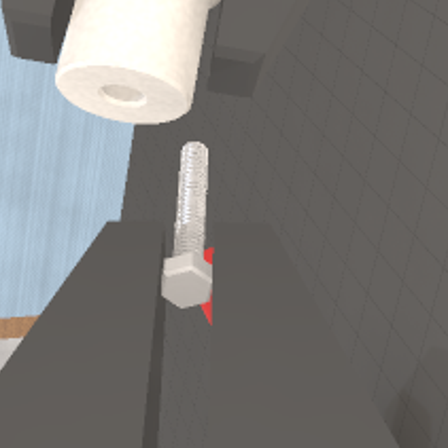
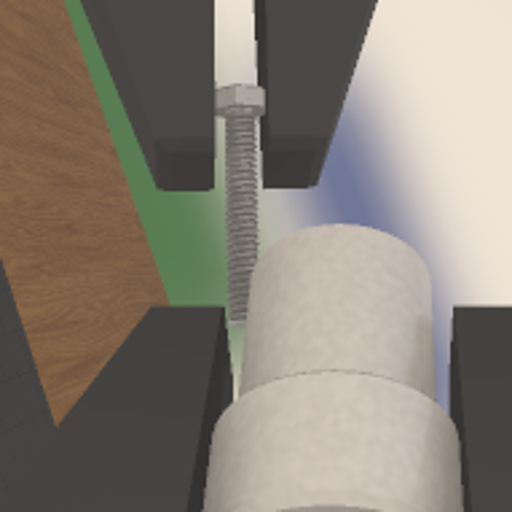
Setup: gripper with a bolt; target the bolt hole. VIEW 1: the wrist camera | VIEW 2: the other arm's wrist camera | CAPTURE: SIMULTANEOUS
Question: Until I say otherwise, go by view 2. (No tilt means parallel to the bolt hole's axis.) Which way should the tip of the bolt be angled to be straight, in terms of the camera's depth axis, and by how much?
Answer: Toward the camera, 32°

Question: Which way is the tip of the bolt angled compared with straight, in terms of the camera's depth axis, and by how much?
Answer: Away from the camera, 32°

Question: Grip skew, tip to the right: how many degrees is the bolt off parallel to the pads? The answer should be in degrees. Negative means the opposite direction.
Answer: 0

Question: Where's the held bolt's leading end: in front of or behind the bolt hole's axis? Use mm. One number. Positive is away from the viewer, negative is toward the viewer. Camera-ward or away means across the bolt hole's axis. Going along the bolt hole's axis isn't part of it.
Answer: 8.3

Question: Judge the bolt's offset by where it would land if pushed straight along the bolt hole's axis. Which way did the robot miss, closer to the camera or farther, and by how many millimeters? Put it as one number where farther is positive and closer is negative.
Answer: +8.3 mm

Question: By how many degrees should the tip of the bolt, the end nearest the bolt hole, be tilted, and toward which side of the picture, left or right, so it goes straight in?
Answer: 6° to the left
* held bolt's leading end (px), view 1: (194, 151)
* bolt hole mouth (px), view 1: (122, 96)
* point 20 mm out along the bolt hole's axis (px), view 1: (79, 288)
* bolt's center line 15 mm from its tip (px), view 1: (189, 244)
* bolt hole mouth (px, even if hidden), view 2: (341, 282)
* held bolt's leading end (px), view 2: (243, 325)
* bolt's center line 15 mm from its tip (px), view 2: (241, 154)
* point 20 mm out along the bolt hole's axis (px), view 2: (346, 116)
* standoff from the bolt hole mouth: 1.7 mm
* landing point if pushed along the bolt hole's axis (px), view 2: (241, 341)
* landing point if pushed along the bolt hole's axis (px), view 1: (197, 137)

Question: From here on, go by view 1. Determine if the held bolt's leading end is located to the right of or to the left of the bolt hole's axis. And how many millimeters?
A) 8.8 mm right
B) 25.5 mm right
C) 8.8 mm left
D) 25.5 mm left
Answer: A

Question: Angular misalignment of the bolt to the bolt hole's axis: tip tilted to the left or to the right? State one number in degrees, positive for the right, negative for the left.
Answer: -2

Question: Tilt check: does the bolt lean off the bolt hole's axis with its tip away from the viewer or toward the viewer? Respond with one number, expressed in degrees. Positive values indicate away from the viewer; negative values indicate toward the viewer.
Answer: 32
